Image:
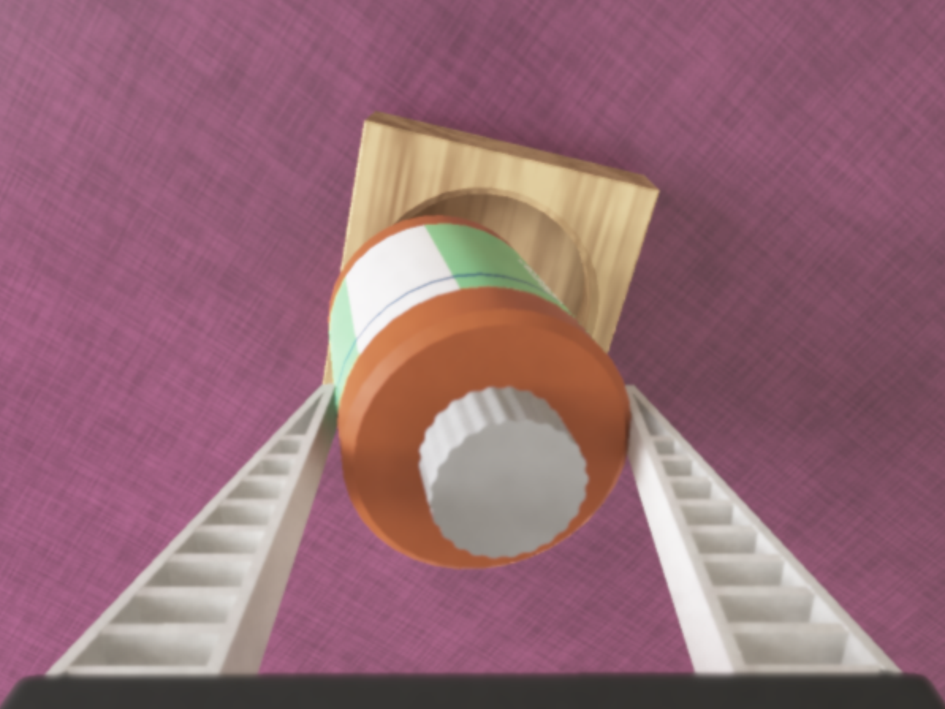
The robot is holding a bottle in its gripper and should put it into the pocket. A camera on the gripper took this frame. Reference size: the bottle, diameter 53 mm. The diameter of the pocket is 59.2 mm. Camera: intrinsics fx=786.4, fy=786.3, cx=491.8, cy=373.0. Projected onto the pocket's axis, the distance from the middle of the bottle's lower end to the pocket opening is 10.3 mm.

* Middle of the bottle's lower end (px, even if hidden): (434, 316)
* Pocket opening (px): (481, 305)
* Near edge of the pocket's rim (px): (490, 195)
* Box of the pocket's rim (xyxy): [370, 195, 590, 403]
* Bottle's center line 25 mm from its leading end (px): (451, 354)
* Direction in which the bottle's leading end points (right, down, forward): [-0.22, -0.41, 0.89]
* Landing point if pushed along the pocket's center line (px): (436, 303)
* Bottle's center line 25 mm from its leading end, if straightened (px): (428, 355)
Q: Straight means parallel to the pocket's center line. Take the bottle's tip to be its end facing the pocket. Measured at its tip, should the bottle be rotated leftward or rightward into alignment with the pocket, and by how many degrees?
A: Rightward, 12°
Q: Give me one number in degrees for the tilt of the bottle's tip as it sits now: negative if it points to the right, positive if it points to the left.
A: +12°
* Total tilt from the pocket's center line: 12°
